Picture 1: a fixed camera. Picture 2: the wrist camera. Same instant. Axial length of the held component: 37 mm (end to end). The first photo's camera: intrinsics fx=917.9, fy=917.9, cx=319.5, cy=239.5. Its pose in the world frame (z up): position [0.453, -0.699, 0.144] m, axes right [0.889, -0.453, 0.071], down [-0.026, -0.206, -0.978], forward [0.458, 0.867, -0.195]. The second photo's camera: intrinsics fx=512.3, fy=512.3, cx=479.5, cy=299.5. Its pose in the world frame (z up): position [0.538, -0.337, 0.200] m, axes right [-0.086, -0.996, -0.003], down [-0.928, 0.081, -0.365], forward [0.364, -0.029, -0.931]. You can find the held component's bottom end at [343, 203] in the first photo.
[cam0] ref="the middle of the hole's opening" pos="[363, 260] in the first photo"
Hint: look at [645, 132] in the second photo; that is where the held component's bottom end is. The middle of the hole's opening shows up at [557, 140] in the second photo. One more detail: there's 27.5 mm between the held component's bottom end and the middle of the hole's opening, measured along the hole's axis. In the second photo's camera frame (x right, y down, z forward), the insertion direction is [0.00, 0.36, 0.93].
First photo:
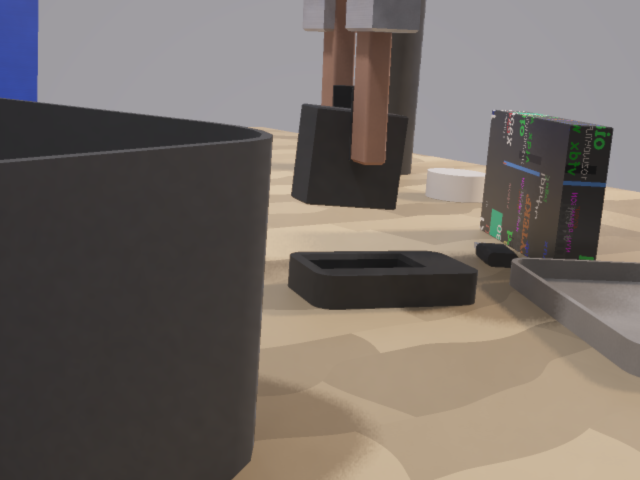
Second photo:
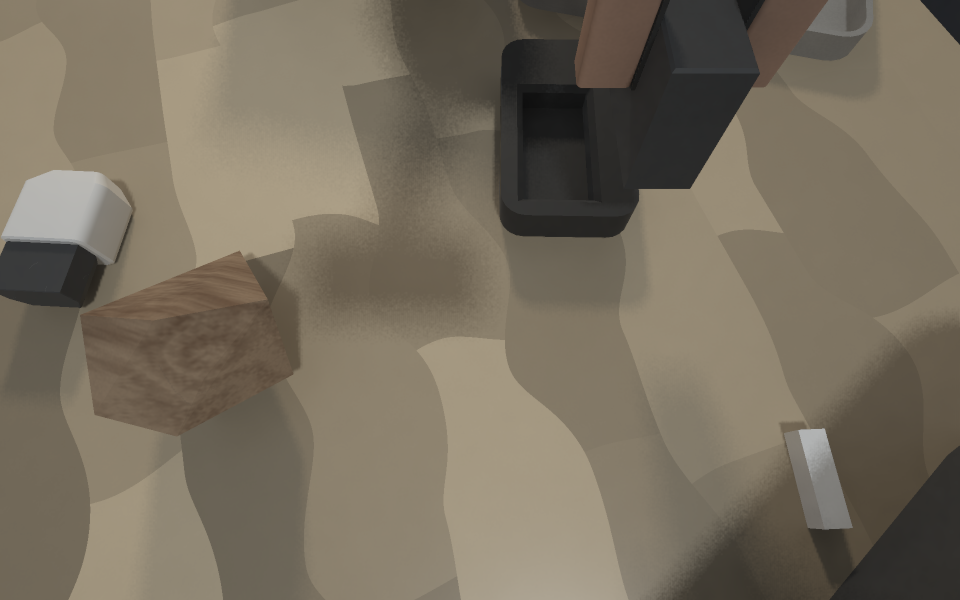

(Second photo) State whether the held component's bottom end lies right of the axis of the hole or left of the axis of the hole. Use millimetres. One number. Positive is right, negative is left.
24.2
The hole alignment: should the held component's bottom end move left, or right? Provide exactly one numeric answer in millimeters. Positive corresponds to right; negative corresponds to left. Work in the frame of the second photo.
-24.2
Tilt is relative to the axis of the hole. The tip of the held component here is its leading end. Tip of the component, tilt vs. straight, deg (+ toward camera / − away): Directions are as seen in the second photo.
3°
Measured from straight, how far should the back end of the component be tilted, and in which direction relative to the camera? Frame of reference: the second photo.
3°, toward the camera
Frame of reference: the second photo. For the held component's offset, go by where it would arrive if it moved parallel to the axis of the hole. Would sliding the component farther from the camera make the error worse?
No
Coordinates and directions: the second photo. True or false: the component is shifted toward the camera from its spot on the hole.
True
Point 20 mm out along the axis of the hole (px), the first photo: [366, 214]
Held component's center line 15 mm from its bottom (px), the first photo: [348, 165]
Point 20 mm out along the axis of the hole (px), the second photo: [566, 95]
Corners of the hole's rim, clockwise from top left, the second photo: [522, 88], [587, 89], [595, 196], [524, 195]
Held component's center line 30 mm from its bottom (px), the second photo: [687, 32]
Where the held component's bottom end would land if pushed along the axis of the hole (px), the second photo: [619, 190]
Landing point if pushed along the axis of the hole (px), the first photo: [337, 272]
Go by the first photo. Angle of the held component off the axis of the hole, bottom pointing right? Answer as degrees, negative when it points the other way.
-3
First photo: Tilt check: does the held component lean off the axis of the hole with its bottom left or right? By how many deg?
Left, 3°
